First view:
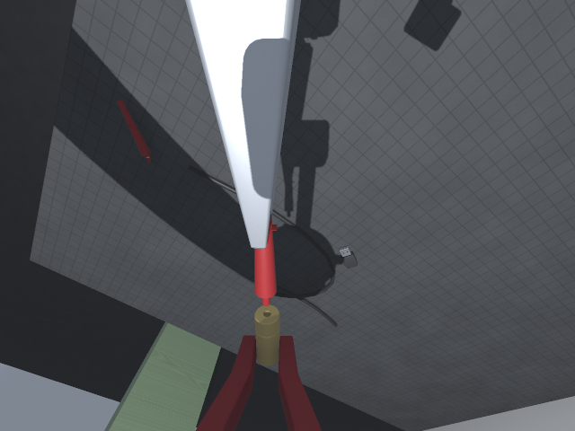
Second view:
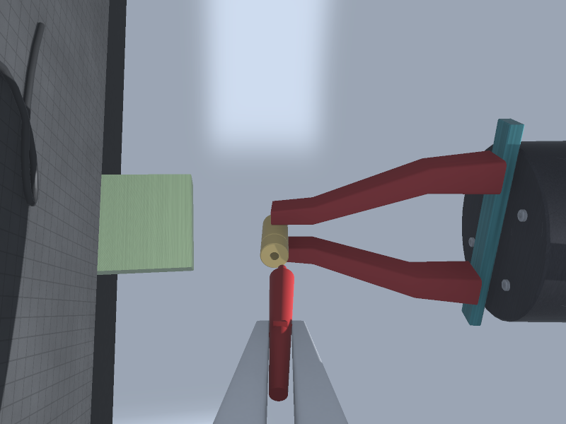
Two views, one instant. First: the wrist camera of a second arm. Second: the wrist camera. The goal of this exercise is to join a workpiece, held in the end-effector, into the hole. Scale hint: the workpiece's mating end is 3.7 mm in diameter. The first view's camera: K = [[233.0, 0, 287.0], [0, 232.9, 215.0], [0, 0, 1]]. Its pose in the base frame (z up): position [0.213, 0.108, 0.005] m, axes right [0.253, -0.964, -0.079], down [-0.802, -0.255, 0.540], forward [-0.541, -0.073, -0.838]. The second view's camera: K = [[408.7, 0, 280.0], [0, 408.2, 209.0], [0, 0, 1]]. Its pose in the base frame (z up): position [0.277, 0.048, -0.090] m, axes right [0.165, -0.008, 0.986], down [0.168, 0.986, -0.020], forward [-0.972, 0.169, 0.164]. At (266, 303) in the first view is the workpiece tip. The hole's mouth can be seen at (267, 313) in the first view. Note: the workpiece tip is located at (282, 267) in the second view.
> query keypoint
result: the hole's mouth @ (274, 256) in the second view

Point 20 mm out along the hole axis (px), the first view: (266, 281)
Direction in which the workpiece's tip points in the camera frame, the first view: [-0.01, 0.92, 0.38]
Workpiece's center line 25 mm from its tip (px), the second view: (281, 306)
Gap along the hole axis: 9.7 mm
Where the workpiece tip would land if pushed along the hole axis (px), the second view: (282, 255)
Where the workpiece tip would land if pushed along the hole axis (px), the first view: (266, 319)
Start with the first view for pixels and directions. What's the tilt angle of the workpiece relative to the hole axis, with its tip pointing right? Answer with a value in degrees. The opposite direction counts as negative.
0
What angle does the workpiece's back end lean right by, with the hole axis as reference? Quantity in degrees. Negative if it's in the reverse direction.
0
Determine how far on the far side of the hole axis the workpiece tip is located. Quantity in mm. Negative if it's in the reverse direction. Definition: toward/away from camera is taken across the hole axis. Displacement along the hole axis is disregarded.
-3.3
